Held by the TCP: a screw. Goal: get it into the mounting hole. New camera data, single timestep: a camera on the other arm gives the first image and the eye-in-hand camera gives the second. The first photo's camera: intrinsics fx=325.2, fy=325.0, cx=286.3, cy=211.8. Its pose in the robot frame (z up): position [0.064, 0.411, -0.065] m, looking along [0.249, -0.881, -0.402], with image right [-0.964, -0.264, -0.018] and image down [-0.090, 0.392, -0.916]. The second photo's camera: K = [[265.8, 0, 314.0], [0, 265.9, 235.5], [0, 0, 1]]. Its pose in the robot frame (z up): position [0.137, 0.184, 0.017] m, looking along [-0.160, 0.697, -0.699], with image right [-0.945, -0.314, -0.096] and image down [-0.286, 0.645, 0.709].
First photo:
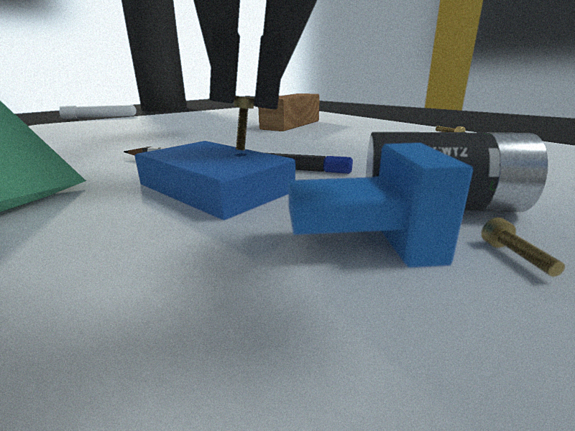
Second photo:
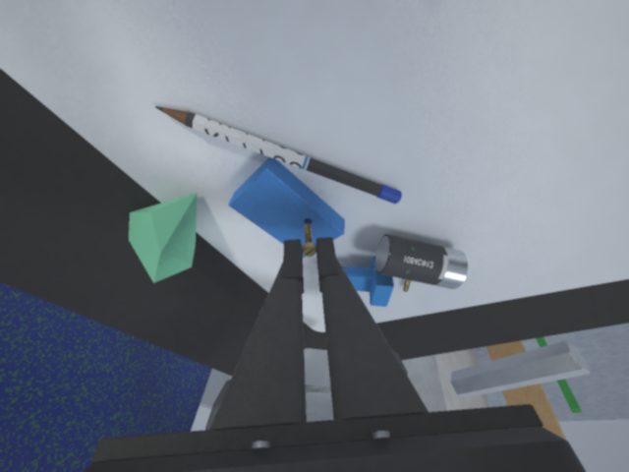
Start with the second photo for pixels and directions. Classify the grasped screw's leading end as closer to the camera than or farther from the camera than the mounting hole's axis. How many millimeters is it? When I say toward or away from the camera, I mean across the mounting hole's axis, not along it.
Farther, 1.2 mm
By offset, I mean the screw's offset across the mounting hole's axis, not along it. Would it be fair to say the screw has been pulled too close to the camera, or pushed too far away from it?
pushed
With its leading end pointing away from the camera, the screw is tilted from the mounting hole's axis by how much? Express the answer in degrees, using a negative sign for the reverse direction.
2
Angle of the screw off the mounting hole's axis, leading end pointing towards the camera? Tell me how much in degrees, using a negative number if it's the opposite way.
-2
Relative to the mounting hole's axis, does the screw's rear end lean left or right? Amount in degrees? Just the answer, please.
Right, 9°
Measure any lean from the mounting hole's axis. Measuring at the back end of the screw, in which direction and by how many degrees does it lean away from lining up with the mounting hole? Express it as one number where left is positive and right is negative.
-9°
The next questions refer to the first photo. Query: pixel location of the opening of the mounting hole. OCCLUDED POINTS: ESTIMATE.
(240, 154)
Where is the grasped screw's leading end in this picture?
(240, 149)
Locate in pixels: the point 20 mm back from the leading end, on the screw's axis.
(244, 98)
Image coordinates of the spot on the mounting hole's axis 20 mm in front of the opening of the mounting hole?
(236, 104)
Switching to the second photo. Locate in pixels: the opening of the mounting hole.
(307, 221)
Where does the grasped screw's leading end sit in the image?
(307, 226)
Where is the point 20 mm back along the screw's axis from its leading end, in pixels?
(309, 251)
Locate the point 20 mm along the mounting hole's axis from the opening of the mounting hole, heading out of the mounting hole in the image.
(303, 246)
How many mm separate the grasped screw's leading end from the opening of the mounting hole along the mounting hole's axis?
2.6 mm
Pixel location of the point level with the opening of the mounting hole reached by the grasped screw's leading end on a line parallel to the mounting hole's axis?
(308, 223)
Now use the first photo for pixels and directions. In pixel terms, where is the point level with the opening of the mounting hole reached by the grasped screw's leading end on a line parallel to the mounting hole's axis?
(240, 155)
